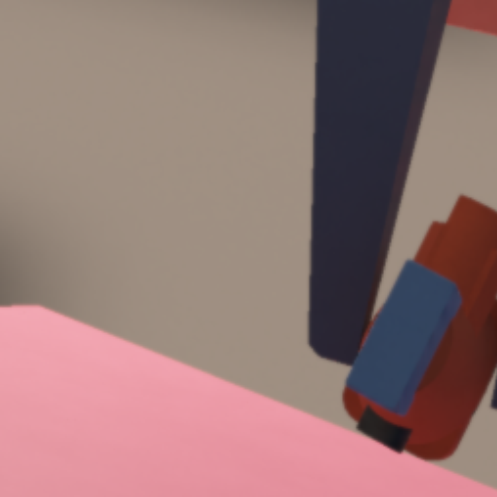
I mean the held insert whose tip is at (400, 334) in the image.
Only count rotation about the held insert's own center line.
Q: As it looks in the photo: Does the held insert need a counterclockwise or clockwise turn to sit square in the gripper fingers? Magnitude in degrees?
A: 13° counterclockwise
